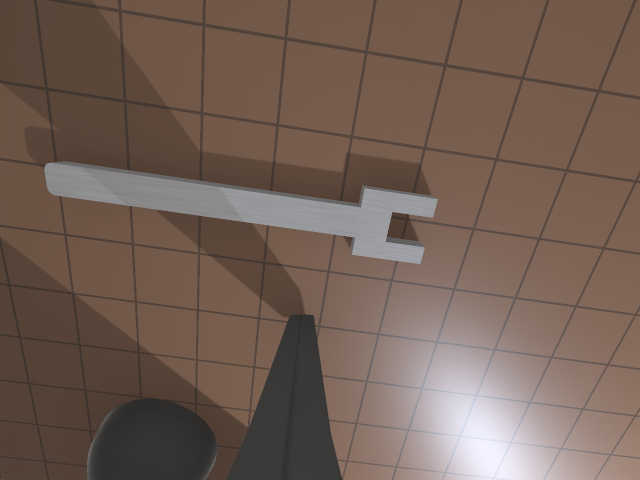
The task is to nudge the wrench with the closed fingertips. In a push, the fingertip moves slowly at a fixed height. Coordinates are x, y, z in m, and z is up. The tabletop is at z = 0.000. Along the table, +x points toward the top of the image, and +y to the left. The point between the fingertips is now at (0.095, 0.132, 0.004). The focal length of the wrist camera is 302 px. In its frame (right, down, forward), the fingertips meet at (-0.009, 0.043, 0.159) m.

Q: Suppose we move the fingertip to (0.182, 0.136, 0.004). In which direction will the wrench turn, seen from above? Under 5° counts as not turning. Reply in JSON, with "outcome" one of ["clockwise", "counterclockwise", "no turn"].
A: {"outcome": "counterclockwise"}
